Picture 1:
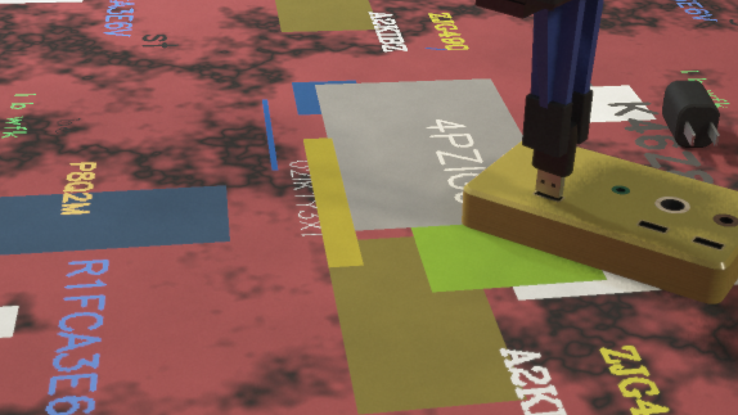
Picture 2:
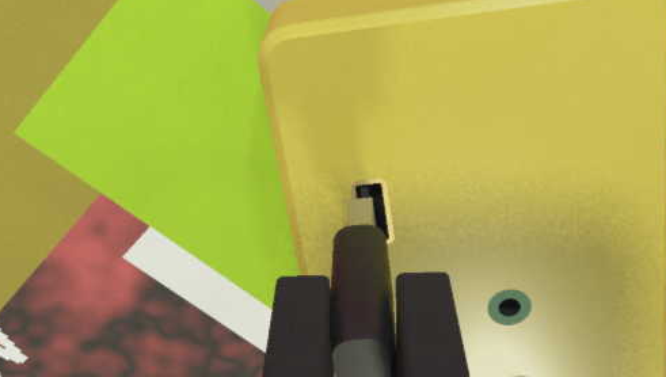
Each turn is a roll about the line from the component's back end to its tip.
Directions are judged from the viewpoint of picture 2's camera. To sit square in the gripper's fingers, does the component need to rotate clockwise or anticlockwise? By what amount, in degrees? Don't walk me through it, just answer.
5 degrees clockwise
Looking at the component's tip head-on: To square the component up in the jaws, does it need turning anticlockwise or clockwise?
anticlockwise
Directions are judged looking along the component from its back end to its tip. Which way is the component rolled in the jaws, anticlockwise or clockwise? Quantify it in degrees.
5 degrees anticlockwise
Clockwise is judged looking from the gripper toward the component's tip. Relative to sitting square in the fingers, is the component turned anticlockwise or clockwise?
anticlockwise
